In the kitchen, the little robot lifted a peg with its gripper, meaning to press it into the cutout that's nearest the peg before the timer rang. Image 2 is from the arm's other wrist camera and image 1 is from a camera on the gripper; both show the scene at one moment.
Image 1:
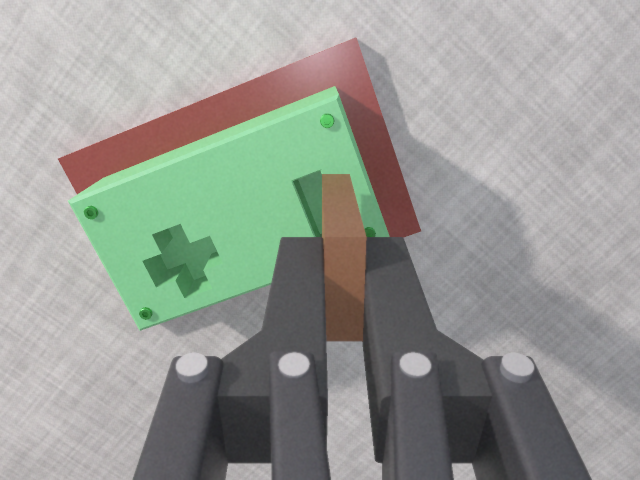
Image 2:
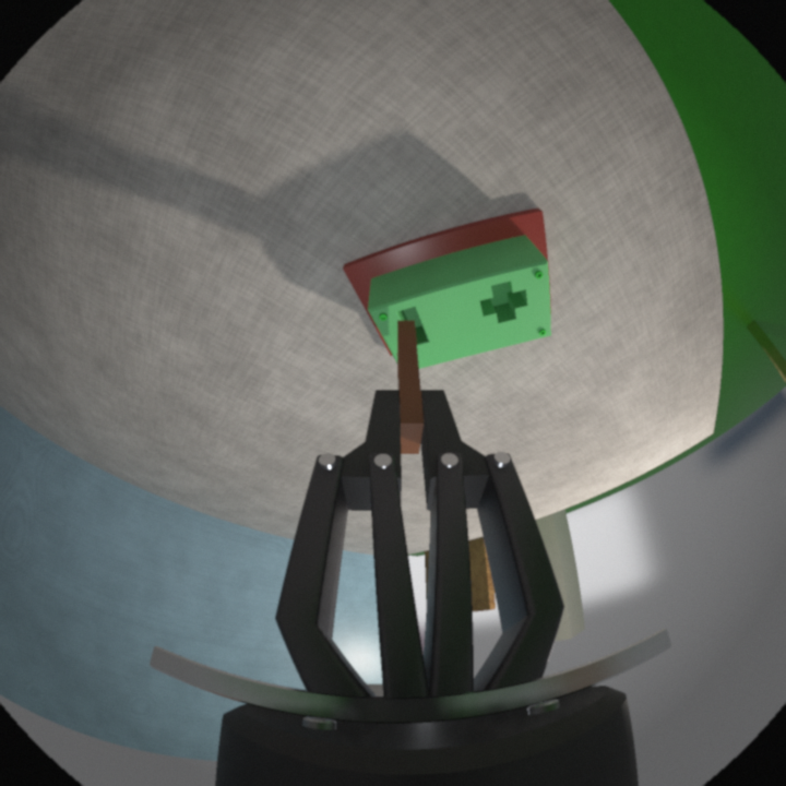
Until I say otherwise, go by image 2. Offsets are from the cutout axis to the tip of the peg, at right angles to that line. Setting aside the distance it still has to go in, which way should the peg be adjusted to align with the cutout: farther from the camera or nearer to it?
Nearer
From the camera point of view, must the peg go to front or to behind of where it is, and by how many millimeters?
To front, 1 mm
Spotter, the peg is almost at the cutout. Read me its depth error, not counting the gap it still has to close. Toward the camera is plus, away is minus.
-1 mm
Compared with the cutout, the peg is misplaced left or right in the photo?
Left
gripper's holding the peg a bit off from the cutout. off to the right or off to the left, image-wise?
to the left
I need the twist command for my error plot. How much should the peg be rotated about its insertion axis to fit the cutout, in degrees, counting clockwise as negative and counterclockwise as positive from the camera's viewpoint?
21°
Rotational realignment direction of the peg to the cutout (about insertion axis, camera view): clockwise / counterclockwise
counterclockwise
